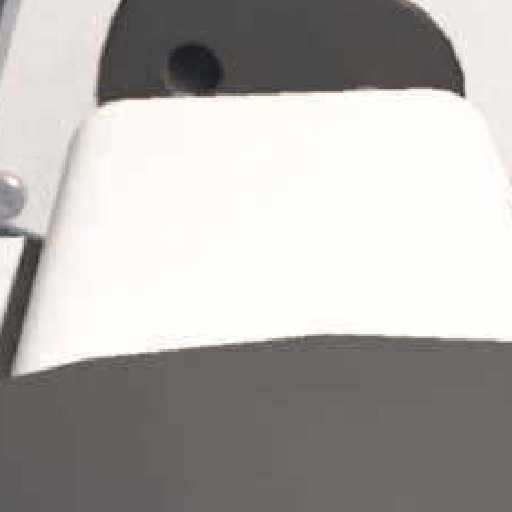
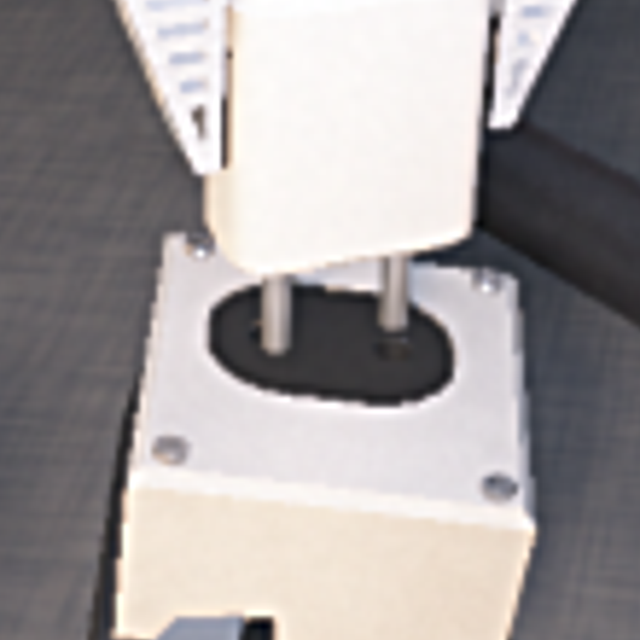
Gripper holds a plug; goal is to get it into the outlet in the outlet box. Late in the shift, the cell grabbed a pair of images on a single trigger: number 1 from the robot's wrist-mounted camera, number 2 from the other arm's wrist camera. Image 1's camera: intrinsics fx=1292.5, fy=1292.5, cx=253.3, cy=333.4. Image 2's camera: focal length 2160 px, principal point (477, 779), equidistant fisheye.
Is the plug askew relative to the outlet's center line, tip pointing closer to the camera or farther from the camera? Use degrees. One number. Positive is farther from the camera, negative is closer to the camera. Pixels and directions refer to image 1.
-1

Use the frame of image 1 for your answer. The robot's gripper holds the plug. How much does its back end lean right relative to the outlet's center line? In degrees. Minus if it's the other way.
+6

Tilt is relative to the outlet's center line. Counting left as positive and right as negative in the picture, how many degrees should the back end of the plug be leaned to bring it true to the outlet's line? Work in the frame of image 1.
6°

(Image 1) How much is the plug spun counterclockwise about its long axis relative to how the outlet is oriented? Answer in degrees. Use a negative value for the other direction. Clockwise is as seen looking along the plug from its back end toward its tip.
+22

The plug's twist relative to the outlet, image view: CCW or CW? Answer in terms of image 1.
CCW

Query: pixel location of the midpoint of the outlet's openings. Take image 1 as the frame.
(278, 104)

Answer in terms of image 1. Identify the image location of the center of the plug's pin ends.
(274, 107)

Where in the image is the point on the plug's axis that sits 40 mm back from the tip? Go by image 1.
(286, 317)

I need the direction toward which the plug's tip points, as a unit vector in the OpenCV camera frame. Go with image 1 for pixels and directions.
[-0.01, -0.56, 0.83]

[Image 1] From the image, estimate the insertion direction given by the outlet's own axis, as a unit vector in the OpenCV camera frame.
[0.09, -0.52, 0.85]

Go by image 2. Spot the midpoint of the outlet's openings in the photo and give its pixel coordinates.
(331, 341)

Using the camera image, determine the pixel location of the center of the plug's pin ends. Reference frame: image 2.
(335, 334)

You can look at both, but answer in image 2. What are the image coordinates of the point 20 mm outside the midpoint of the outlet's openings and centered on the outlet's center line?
(349, 232)

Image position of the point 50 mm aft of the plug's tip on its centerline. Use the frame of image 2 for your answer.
(347, 44)

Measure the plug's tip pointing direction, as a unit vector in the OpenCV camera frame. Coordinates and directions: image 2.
[-0.07, 0.68, 0.73]

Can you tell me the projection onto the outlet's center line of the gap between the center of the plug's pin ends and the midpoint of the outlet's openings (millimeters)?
1.2 mm

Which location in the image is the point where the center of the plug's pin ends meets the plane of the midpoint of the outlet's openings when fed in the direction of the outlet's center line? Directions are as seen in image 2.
(334, 341)

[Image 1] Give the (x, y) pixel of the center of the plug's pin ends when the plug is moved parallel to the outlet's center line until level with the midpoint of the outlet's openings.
(275, 102)

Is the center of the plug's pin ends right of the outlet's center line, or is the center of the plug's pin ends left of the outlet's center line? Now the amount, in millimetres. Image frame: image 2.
Right, 0.4 mm
